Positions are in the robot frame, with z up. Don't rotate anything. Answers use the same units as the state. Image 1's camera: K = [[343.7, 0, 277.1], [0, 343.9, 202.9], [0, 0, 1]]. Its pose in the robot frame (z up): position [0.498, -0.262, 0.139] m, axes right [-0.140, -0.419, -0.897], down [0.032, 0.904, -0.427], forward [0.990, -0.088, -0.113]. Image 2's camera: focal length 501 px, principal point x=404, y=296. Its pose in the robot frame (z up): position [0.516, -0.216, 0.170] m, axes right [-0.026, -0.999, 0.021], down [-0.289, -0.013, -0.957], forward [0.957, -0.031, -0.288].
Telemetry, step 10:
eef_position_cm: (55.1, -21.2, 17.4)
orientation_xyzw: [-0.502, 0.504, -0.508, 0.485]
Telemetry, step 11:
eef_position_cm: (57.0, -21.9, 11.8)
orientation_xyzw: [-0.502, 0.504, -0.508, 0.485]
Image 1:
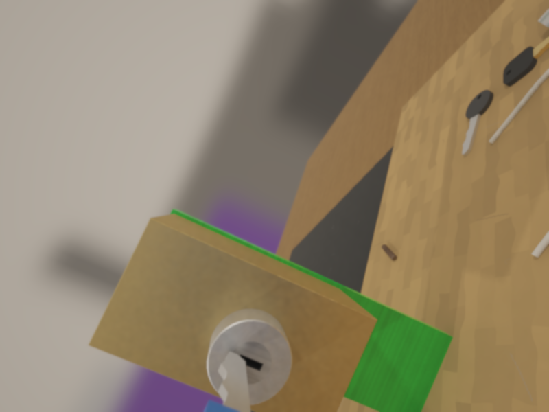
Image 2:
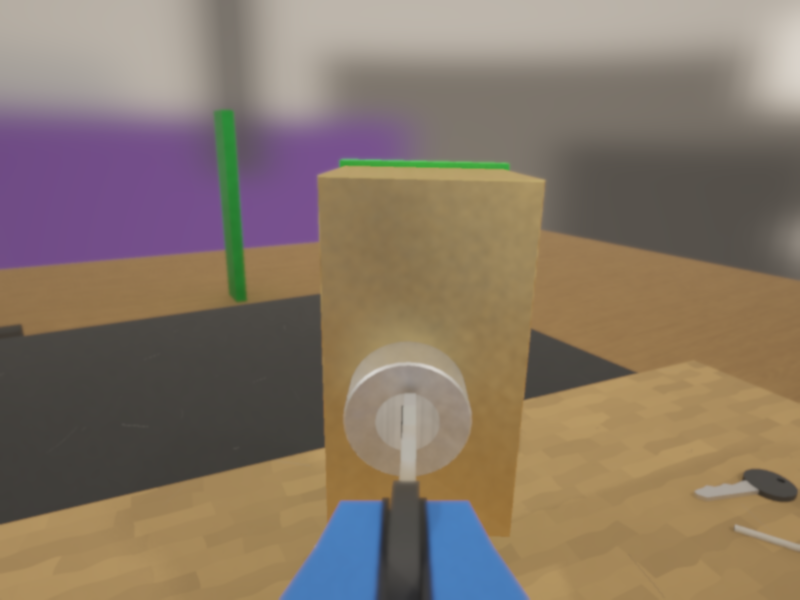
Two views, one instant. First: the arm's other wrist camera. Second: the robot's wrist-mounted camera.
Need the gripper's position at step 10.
(55.1, -21.2, 17.4)
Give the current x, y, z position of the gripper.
(57.0, -21.9, 11.8)
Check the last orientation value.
[-0.502, 0.504, -0.508, 0.485]
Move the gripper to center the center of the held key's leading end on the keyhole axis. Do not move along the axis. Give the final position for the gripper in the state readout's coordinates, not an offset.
(57.0, -21.9, 11.1)
